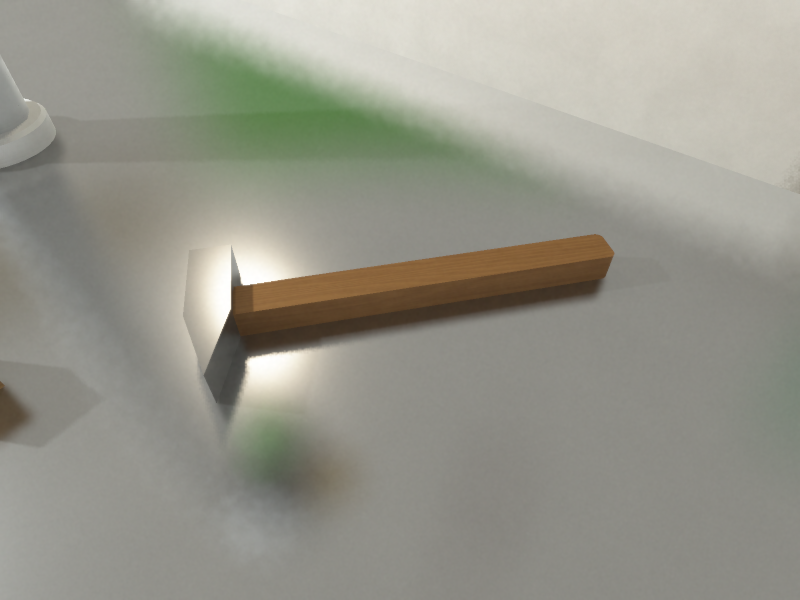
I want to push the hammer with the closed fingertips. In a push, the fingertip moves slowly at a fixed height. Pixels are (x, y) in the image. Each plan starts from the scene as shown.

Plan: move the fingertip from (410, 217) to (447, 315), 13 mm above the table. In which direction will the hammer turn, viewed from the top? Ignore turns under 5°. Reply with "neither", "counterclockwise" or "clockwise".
clockwise

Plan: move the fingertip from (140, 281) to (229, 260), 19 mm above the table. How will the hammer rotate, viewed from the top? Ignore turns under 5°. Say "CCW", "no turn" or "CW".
CW

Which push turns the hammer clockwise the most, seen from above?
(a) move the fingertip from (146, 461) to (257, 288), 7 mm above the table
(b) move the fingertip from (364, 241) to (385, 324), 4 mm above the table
(b)

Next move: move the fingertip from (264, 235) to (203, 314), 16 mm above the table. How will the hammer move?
It slides, and turns counterclockwise by about 40° (seen from above).

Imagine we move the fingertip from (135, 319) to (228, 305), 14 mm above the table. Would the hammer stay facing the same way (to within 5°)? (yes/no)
yes

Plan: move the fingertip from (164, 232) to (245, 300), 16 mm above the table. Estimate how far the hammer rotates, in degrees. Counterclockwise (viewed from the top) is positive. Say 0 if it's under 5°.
0
